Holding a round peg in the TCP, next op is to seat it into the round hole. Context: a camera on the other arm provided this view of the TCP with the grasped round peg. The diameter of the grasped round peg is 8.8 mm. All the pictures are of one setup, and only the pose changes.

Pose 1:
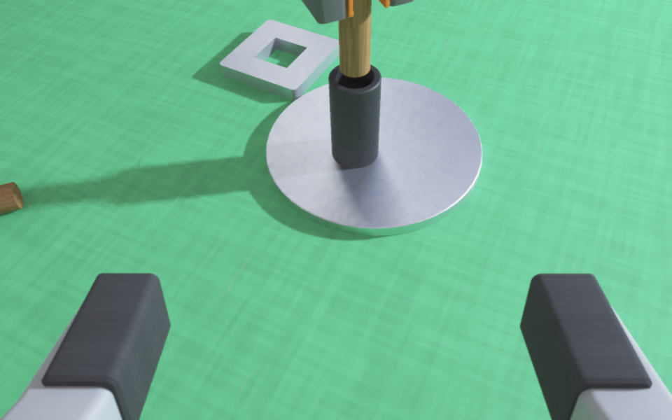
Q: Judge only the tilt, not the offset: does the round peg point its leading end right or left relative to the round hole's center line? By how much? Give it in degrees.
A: 0°

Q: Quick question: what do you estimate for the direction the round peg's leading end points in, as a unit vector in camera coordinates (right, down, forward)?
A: [0.03, 0.64, 0.77]

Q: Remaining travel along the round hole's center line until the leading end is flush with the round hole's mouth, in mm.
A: 3 mm

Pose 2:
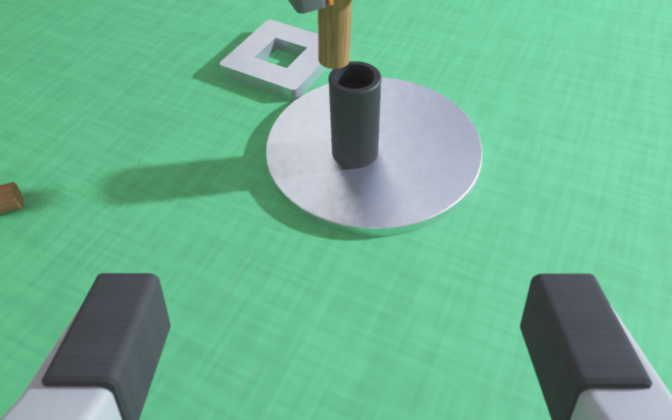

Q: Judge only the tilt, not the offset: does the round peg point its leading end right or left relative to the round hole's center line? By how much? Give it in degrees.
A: left, 3°

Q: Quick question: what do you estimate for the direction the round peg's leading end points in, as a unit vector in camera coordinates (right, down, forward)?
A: [-0.02, 0.63, 0.78]

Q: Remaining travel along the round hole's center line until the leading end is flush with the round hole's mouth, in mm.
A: 8 mm

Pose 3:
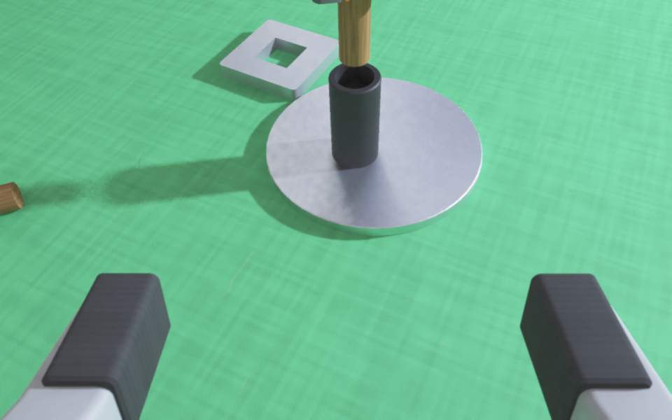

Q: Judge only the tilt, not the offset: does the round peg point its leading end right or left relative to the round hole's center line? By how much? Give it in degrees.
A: 0°

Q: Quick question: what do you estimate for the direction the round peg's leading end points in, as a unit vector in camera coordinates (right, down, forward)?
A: [0.03, 0.65, 0.76]

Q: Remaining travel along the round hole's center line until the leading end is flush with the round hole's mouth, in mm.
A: 6 mm

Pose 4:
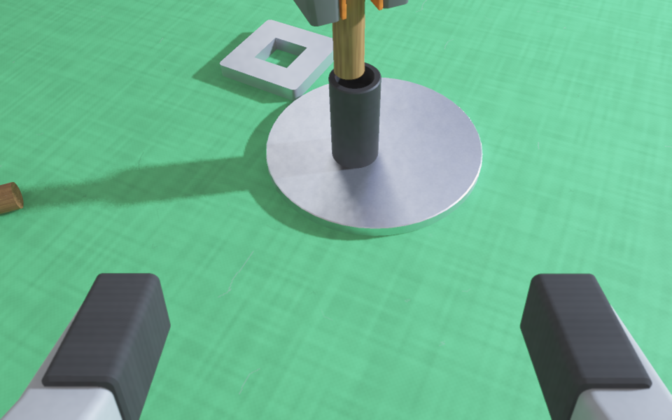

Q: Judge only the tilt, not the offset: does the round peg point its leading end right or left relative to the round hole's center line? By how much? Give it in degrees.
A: 0°

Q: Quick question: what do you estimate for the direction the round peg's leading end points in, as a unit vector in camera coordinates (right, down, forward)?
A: [0.03, 0.64, 0.77]

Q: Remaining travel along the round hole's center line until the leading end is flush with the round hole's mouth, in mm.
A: 3 mm

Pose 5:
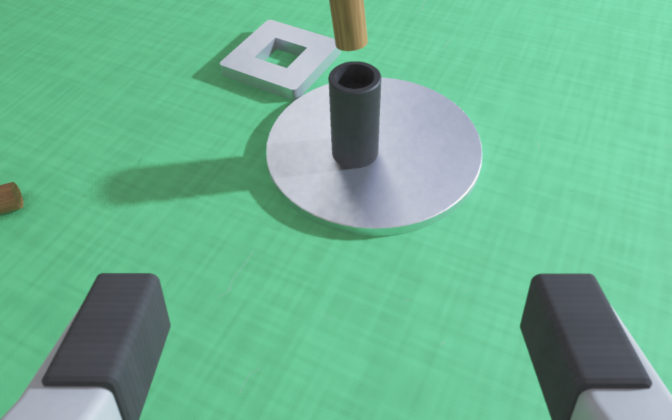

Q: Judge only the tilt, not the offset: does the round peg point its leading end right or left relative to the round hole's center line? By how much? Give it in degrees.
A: right, 6°

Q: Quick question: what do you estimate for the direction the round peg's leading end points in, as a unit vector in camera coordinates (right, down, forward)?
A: [0.13, 0.72, 0.68]

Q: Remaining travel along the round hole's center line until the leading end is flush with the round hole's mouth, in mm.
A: 13 mm

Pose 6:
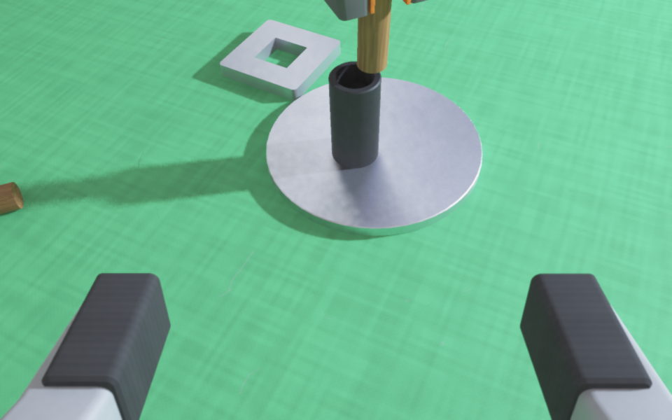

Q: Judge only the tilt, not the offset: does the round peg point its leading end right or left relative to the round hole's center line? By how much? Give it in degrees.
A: left, 1°

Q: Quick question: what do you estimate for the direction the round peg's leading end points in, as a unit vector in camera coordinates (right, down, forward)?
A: [0.01, 0.61, 0.79]

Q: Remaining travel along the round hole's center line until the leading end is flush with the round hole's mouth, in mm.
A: 3 mm

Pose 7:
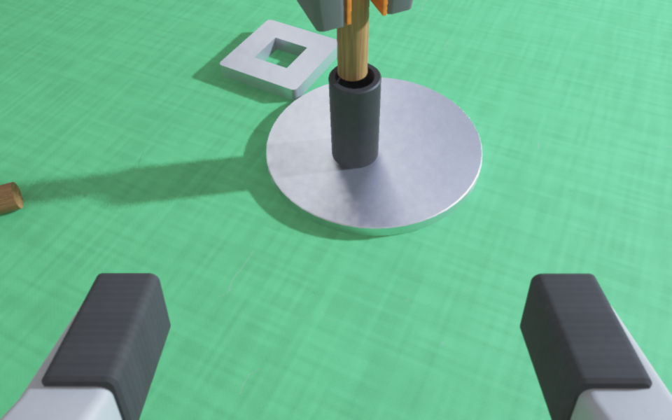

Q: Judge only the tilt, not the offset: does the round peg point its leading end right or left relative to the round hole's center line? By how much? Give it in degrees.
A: left, 1°

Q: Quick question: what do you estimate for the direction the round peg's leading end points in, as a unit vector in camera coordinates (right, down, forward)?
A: [0.02, 0.62, 0.78]

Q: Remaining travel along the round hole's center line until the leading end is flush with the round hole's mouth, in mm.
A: 0 mm

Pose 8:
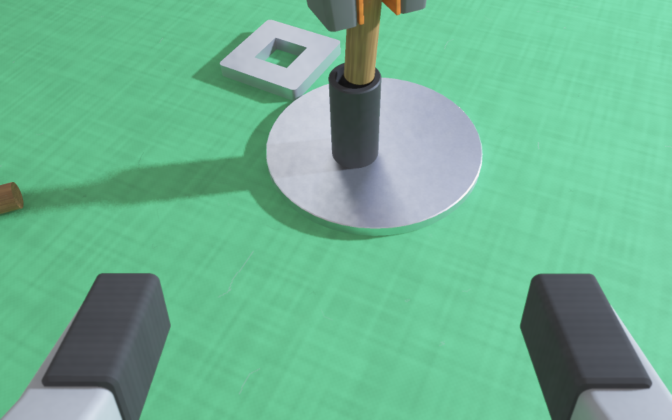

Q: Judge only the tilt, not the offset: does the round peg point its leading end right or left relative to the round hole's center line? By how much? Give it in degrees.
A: left, 3°

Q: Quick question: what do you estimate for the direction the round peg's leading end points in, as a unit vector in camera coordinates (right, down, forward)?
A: [-0.03, 0.60, 0.80]

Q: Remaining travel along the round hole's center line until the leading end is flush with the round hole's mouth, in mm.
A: 1 mm
